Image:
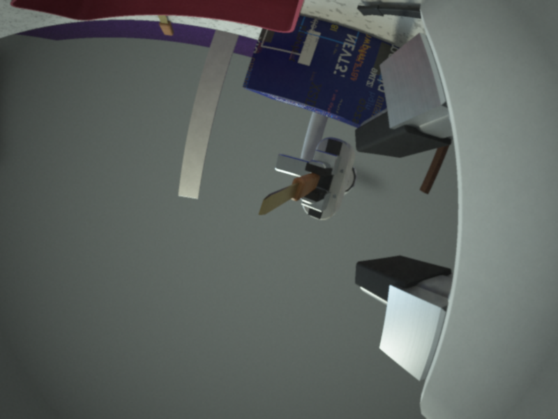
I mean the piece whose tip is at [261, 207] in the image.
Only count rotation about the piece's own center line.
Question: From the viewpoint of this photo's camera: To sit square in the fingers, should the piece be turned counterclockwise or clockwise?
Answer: Counterclockwise

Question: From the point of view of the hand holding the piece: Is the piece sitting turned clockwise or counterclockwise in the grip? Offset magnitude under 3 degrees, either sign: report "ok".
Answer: Counterclockwise
